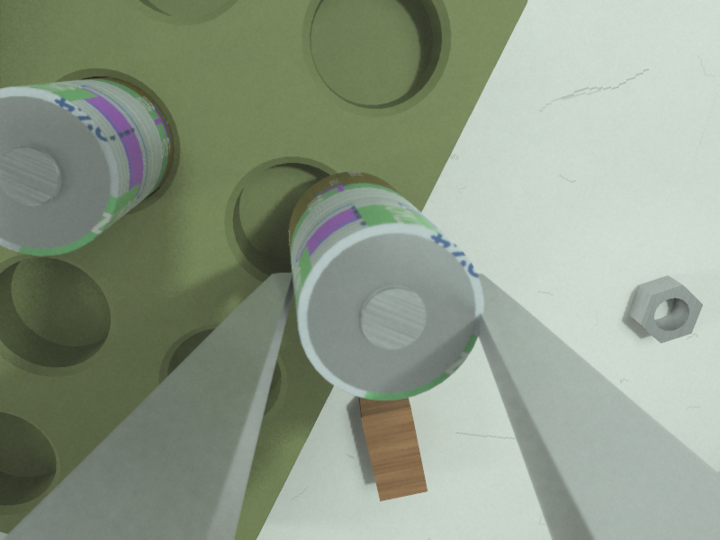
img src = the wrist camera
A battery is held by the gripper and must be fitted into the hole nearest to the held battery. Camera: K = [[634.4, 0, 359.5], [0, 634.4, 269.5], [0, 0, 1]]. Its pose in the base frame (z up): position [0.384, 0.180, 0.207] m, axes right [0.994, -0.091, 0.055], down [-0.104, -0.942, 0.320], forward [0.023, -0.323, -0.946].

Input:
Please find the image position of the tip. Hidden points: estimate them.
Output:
(351, 233)
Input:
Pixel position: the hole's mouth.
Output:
(294, 225)
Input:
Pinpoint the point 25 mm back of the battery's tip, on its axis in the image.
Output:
(364, 259)
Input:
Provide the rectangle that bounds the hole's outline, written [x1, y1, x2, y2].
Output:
[231, 164, 355, 283]
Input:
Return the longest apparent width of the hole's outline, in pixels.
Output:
124
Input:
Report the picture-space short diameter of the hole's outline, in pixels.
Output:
118
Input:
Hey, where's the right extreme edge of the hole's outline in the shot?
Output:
(355, 224)
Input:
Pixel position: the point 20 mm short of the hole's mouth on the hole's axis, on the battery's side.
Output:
(290, 246)
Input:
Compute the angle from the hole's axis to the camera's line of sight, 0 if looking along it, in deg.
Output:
15
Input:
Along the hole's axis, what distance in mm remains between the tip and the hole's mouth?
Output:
Can't tell exactly when looking along the axis: about 0 to 16 mm. A side view would help.
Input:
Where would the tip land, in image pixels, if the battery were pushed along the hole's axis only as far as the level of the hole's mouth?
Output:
(349, 225)
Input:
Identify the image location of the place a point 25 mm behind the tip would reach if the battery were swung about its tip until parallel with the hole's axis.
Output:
(355, 262)
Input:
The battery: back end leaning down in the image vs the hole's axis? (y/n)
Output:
no
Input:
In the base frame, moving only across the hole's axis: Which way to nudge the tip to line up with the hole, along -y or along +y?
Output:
+y
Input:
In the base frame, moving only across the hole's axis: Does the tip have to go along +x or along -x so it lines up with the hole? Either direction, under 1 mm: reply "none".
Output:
-x
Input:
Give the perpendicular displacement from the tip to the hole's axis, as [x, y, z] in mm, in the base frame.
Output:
[-15.3, 1.7, 0.0]
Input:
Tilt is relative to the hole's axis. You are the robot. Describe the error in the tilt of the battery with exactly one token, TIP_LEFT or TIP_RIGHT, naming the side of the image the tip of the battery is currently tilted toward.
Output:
TIP_LEFT
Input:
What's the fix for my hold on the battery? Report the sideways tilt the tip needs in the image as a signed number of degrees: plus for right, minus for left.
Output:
4°
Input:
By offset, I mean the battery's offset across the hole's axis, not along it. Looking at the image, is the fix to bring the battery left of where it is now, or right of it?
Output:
The fix is to bring it left.
